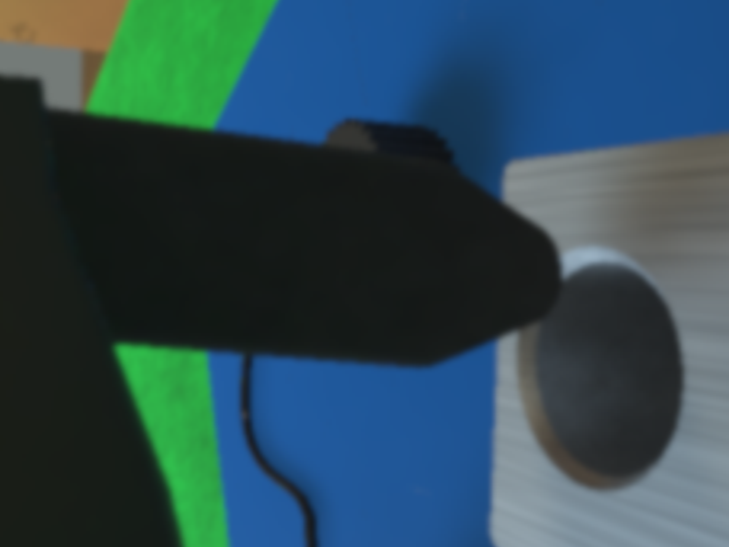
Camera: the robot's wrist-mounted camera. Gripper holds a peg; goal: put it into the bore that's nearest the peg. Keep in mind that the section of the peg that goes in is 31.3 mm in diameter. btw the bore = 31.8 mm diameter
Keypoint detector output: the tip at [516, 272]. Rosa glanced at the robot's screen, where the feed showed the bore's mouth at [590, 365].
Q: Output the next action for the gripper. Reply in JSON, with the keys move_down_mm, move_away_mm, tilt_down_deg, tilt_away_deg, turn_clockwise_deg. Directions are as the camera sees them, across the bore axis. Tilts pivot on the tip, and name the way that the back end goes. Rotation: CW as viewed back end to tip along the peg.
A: {"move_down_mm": 12.9, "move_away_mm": -2.7, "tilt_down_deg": 0, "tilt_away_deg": 12, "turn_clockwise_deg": 0}
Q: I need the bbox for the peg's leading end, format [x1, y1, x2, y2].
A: [475, 219, 562, 327]
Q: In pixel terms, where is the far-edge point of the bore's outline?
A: [523, 355]
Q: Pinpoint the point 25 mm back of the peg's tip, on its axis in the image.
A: [377, 257]
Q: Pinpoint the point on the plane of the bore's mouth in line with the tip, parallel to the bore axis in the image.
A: [579, 279]
